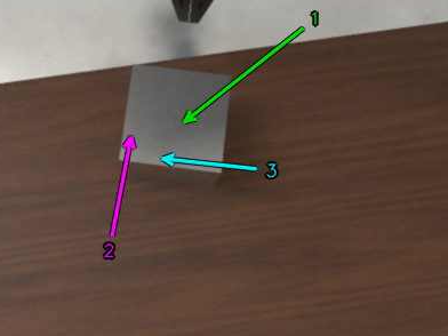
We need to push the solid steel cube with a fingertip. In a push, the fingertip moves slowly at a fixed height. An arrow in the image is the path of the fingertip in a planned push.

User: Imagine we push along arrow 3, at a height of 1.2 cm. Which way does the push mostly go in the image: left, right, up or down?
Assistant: left

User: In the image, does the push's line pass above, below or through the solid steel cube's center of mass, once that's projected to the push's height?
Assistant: Below it

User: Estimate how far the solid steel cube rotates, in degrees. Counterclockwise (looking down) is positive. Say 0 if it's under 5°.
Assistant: -22
